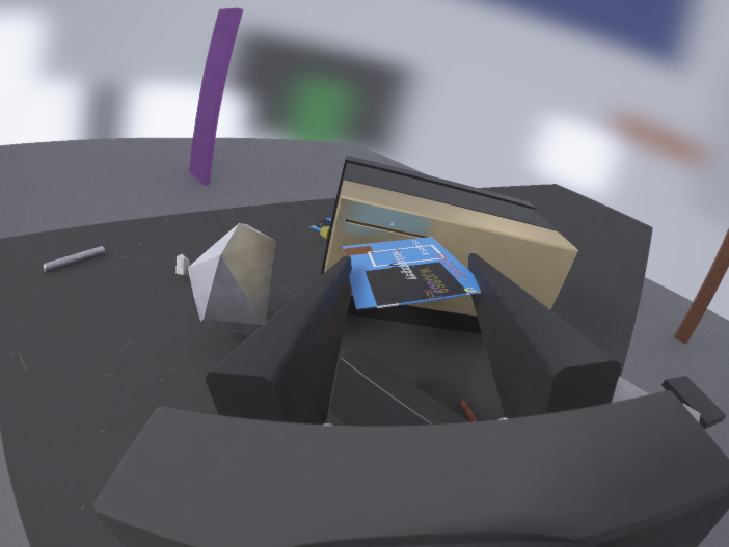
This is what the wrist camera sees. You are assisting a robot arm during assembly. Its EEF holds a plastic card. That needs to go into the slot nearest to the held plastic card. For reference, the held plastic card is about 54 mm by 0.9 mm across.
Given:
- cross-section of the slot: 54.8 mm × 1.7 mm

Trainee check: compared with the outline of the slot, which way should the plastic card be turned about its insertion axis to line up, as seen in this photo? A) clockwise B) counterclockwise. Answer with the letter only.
A
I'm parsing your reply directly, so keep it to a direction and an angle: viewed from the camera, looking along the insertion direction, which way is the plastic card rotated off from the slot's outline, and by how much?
counterclockwise 17°
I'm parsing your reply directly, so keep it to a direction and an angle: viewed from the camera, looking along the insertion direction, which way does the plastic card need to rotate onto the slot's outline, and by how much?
clockwise 17°
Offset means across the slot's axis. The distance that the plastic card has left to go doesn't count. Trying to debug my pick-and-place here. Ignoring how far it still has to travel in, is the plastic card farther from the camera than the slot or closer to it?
Farther
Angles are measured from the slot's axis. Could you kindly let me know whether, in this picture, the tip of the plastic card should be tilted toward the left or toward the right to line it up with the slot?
The tip should be tilted toward the right.
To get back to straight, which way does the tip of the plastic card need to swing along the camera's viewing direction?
Toward the camera
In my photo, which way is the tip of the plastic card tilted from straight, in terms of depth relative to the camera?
Away from the camera
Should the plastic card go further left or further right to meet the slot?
right
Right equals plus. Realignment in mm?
2 mm
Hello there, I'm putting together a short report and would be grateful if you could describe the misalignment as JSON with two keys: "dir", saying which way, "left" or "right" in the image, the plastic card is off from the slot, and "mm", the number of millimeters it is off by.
{"dir": "left", "mm": 2}
